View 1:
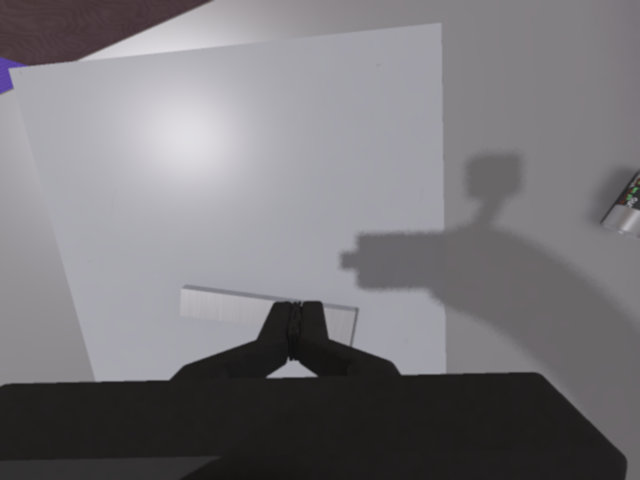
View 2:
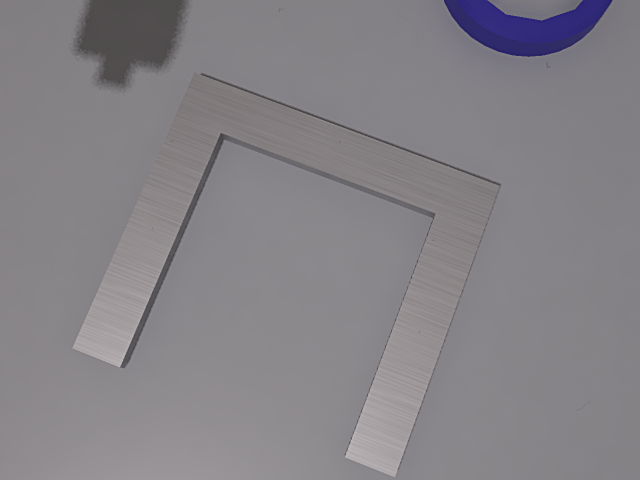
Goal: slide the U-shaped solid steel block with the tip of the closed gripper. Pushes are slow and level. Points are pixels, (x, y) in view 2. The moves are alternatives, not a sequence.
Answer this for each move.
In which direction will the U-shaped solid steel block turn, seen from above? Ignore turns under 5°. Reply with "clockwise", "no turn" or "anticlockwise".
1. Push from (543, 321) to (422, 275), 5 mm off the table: no turn
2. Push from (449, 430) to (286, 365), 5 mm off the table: clockwise
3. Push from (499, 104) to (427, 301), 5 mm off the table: clockwise
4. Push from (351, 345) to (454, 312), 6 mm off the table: anticlockwise
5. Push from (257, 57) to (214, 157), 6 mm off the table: anticlockwise
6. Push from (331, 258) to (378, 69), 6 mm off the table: anticlockwise
